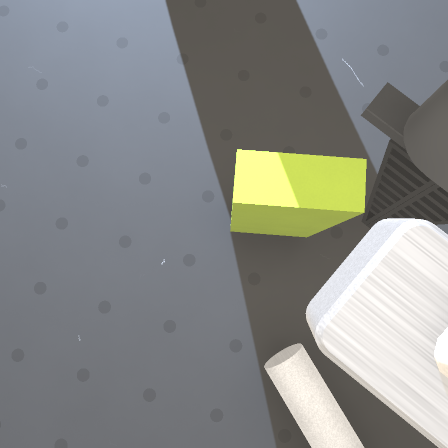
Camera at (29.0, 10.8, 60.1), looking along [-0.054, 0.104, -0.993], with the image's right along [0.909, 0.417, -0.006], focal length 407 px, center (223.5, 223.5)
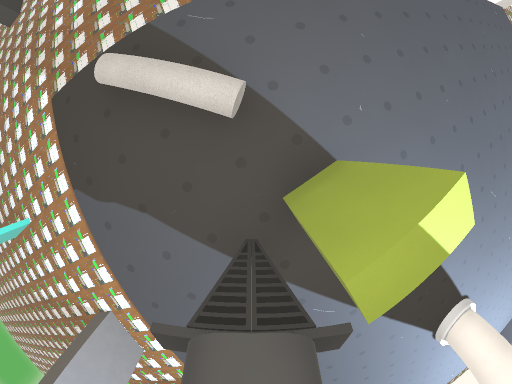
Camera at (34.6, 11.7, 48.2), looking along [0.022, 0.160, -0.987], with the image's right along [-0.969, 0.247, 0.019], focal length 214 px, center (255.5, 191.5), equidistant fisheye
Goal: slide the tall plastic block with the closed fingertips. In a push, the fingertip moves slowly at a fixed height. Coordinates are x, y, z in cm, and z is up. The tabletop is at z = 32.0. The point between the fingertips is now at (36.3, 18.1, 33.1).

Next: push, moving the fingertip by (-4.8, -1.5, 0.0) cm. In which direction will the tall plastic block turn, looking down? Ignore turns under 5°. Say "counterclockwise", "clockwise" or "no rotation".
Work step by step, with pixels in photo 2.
The push goes from (251, 246) to (308, 212).
In photo 2, it goes mostly right.
The center of mass is at (349, 207). Projected to the push's height, it's at (322, 192).
The push's line passes below the center of mass.
Pushing right, below the center of mass, turns it counterclockwise.
Answer: counterclockwise
